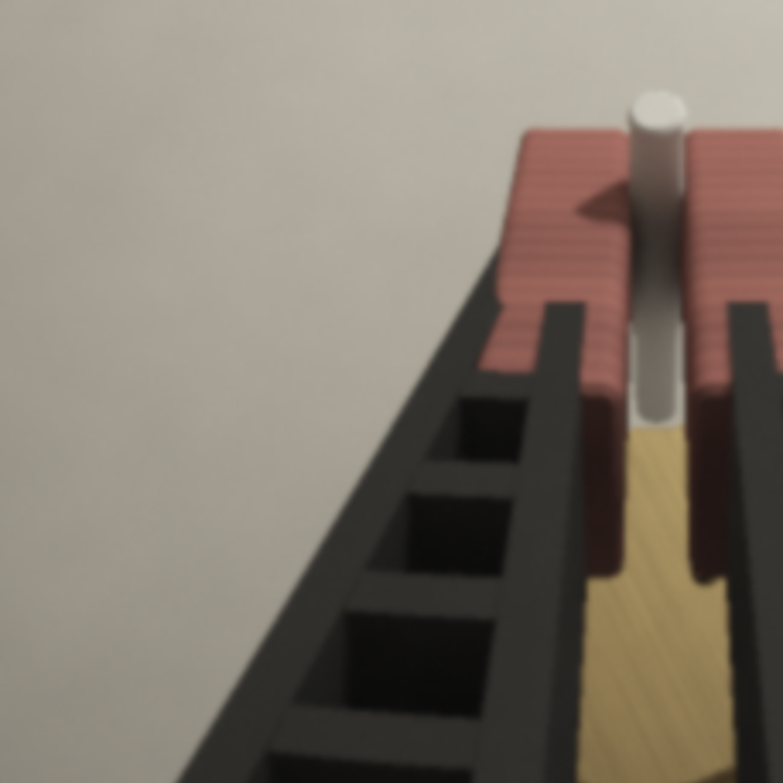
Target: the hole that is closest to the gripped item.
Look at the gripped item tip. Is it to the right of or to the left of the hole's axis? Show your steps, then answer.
Tip at (656, 406), hole at (706, 571)
Gap along the axis ≈ 62.7 mm
Pushed straight in, it lands at (658, 593)
Its miss has a component of 46.7 px to the left
Scale that way ≈ 7.39 px/mm
Offset = 46.7 / 7.39 = 6.3 mm
Answer: Left
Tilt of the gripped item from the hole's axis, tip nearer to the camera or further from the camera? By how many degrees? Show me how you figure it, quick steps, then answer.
Tip at (656, 406)
30 mm back along its center line: (656, 227)
If it were straight, that would be at (654, 246)
The difference has a component of 19.2 px further from the camera
At about 10.69 px/mm, that's 19.2 / 10.69 = 1.8 mm
Its top leans asin(1.8 / 30) = 3° that way, so its tip points nearer to the camera
Answer: Nearer, 3°
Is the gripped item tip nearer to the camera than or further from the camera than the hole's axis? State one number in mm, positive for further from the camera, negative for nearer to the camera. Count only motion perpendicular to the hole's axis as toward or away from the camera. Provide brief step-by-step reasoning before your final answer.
Tip at (656, 406), hole at (706, 571)
Gap along the axis ≈ 62.7 mm
Pushed straight in, it lands at (658, 593)
Its miss has a component of 23.2 px nearer to the camera
Scale that way ≈ 6.71 px/mm
Offset = 23.2 / 6.71 = 3.5 mm
Answer: -3.5
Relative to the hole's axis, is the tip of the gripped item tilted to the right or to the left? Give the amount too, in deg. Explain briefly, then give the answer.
Tip at (656, 406)
30 mm back along its center line: (656, 227)
If it were straight, that would be at (654, 246)
The difference has a component of 1.0 px to the right
At about 12.79 px/mm, that's 1.0 / 12.79 = 0.1 mm
Its top leans asin(0.1 / 30) = 0° that way
Answer: 0°
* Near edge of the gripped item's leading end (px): (655, 424)
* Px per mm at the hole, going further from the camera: 6.7
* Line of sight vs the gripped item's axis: 28°
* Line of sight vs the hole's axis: 18°
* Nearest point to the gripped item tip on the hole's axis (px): (723, 377)
